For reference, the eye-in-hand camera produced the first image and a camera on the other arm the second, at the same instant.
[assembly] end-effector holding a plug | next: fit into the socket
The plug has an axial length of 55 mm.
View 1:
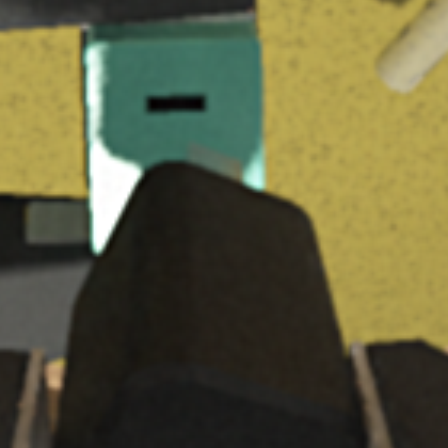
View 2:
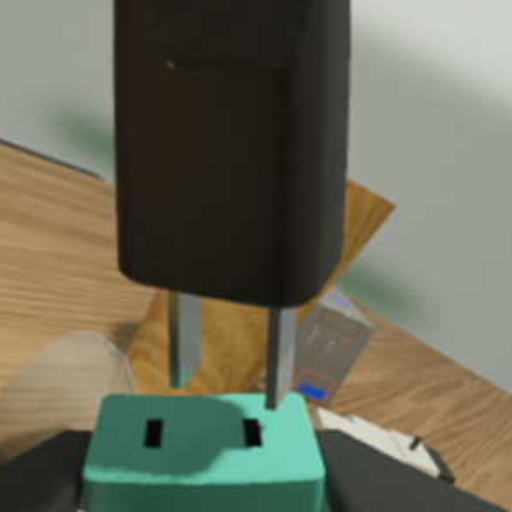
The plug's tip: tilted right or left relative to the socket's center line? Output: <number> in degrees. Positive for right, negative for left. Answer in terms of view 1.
2
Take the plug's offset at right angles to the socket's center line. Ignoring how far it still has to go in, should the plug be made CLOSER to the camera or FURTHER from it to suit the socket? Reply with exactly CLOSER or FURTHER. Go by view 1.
CLOSER
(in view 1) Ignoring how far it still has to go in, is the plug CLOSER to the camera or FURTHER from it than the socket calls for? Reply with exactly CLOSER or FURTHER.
FURTHER
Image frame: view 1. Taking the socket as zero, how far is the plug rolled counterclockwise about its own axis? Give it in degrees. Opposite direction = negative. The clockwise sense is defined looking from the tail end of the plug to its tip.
-25
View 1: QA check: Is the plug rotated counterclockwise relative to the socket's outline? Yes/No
No
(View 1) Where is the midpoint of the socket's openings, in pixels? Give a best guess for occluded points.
(176, 152)
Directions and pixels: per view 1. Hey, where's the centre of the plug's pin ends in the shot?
(189, 200)
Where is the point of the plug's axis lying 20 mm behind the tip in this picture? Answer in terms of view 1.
(192, 285)
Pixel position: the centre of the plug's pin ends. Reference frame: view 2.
(230, 389)
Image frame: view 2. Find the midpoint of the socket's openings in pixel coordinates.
(203, 433)
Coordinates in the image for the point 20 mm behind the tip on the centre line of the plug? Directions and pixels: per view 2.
(233, 246)
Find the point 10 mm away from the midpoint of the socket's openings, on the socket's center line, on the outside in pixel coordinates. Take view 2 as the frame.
(203, 368)
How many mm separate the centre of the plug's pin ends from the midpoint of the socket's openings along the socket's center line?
6.1 mm
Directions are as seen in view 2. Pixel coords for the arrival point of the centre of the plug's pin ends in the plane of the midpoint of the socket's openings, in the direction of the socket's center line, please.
(229, 428)
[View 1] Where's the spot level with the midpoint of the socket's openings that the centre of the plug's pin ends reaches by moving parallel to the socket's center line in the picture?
(186, 178)
